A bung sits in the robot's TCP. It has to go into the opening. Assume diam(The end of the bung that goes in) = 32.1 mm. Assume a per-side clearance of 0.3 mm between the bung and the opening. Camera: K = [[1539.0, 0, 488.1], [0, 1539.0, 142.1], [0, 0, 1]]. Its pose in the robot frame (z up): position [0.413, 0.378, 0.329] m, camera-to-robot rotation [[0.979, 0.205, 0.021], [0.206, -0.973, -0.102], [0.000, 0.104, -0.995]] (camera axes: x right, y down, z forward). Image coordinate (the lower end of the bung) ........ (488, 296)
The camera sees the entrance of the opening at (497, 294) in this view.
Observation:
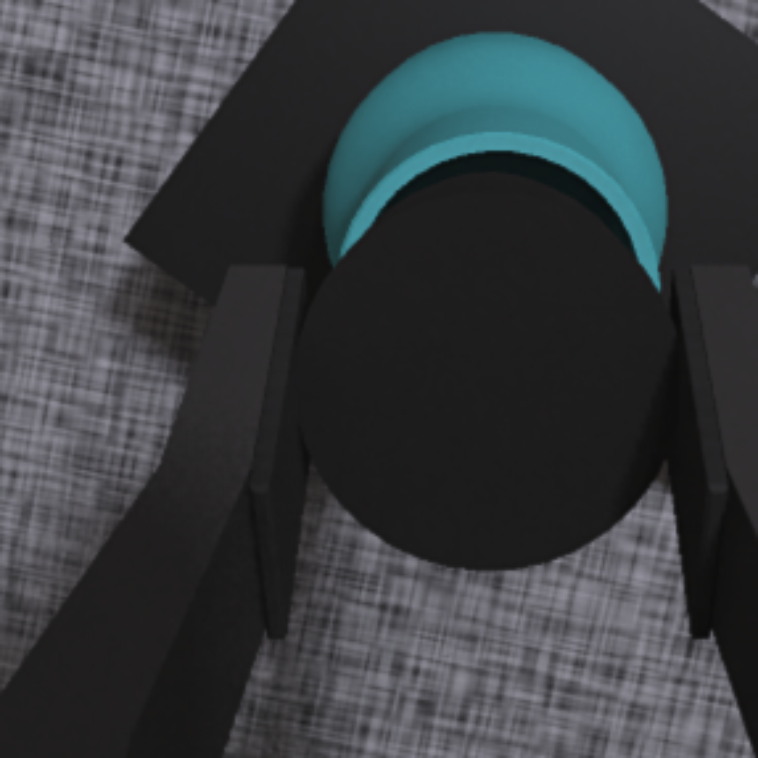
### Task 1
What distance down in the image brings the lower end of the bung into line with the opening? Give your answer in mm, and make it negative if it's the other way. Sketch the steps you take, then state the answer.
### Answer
Leading end at (488, 296), opening at (497, 294)
Gap along the axis ≈ 1.5 mm
Pushed straight in, it lands at (488, 293)
Its miss has a component of 0.5 px up in the image
Scale that way ≈ 8.73 px/mm
Offset = 0.5 / 8.73 = 0.1 mm
=> 0.1

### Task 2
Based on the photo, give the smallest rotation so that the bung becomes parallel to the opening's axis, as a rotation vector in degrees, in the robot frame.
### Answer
[0, 0, 0]

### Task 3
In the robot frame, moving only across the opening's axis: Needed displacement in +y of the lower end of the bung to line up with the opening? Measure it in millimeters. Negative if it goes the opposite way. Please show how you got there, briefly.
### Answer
Move right ≈ 1.0 mm, along [0.98, 0.21, 0.00]
Move down in the image ≈ 0.1 mm, along [0.21, -0.98, 0.00]
y: 1.0 × 0.21 + 0.1 × -0.98 = 0.1 mm
=> 0.1

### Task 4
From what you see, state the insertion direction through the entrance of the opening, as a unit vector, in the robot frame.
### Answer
[0.00, 0.00, -1.00]

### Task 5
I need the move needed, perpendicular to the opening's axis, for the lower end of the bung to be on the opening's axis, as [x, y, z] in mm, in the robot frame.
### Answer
[1.0, 0.2, 0.0]

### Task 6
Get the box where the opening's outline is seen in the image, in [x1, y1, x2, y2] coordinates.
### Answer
[353, 150, 642, 435]

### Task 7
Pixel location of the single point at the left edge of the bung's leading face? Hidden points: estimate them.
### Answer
(363, 296)

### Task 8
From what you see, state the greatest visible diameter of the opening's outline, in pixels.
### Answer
289 px

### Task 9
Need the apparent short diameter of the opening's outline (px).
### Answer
282 px

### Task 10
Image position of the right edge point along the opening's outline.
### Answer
(642, 294)

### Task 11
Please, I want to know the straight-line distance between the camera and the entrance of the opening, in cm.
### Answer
17.4 cm

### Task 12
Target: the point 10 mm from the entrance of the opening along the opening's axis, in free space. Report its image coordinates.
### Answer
(498, 313)

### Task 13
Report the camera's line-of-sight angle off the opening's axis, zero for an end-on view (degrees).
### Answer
12°

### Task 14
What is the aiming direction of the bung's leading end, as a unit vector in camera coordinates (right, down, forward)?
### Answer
[0.00, -0.10, 0.99]
